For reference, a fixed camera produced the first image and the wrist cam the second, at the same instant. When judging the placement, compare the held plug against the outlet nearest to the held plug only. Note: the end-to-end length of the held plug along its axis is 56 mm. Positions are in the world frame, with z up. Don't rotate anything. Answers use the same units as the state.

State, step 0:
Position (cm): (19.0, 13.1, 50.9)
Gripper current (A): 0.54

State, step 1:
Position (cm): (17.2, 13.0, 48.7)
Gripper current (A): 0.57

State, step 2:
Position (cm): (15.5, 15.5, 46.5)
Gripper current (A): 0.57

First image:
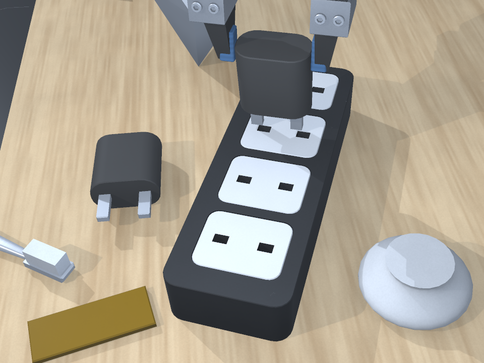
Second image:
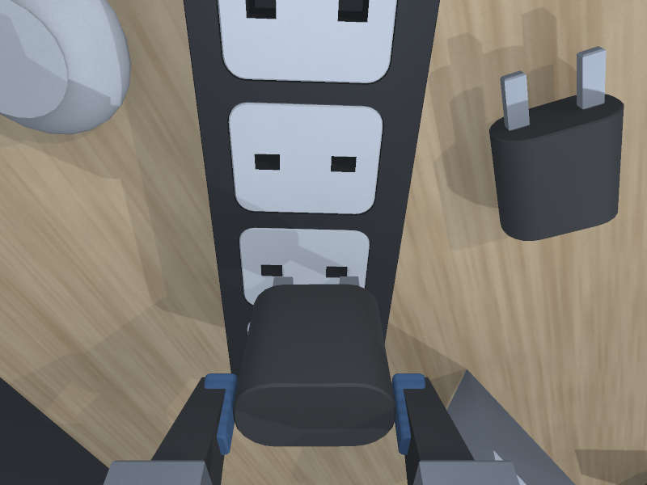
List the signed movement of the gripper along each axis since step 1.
(-1.7, 2.5, -2.2)
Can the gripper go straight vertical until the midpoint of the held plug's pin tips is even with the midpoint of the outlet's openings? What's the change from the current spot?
(0.0, 0.0, -0.2)
